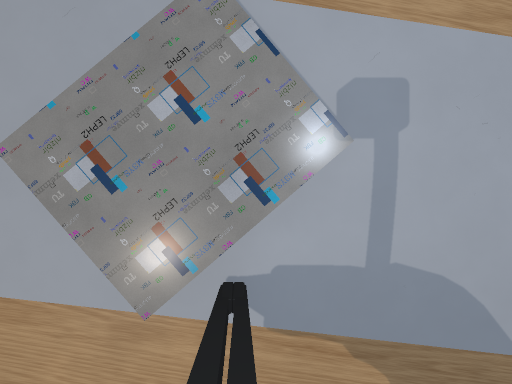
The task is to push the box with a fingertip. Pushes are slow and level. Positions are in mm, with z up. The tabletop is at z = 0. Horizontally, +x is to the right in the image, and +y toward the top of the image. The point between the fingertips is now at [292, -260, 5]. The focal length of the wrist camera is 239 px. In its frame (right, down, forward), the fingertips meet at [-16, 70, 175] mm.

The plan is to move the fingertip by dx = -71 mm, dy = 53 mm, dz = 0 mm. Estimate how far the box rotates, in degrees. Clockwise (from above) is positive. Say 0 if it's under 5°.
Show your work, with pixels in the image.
The push goes from [233, 288] to [135, 216].
In the image, it goes mostly left.
The center of mass is at [182, 147].
The push's line passes below the center of mass.
Pushing left, below the center of mass, turns it clockwise.
Answer: 26

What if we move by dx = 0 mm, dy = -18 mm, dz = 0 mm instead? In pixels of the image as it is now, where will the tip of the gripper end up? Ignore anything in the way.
[233, 313]

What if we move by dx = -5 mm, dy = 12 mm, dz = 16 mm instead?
[224, 279]
